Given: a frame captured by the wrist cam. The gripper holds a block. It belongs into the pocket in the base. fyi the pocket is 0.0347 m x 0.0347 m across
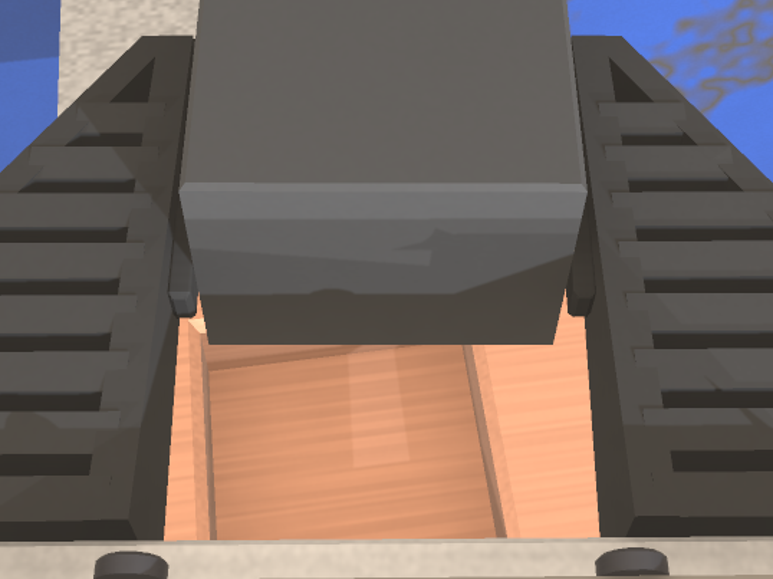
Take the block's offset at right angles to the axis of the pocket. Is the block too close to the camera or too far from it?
Too far

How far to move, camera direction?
7.5 mm toward the camera.

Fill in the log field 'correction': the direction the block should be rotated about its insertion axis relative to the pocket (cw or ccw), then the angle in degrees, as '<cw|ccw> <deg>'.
ccw 7

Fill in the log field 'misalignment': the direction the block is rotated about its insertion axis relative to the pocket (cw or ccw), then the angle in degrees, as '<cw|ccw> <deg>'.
cw 7

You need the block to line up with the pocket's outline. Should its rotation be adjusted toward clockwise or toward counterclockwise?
It should be adjusted toward counterclockwise.

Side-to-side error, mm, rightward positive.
4.9 mm
